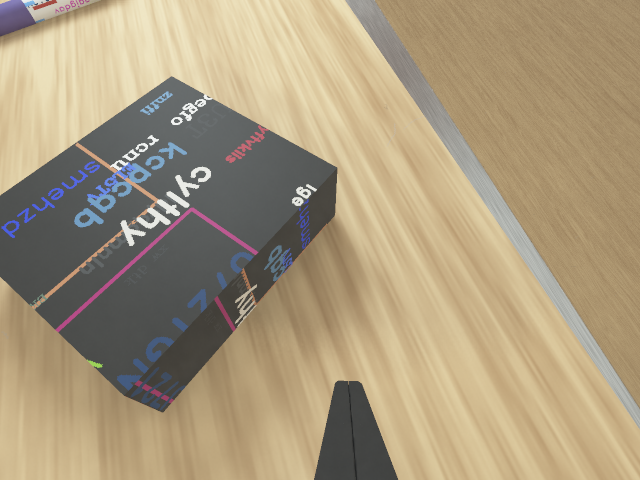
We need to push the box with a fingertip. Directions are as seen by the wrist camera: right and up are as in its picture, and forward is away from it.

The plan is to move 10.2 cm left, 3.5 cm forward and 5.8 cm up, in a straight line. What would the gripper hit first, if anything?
The box
